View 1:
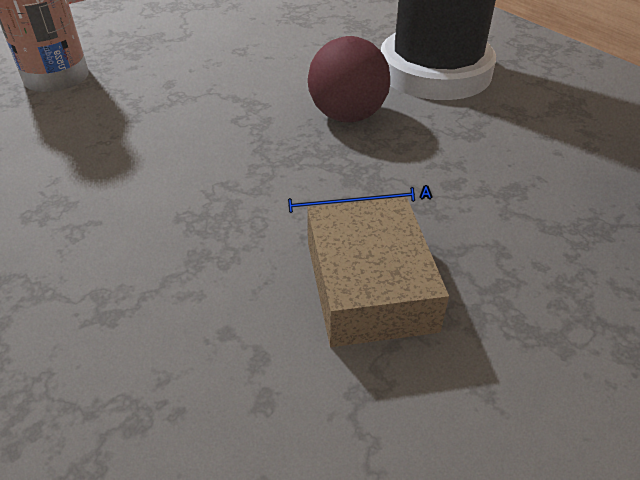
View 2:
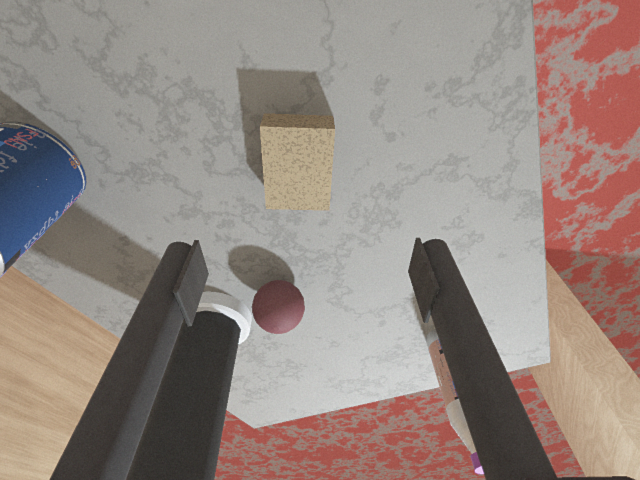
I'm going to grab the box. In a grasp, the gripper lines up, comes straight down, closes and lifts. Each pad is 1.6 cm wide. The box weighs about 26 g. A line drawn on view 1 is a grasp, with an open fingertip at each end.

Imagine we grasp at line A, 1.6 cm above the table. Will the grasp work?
No
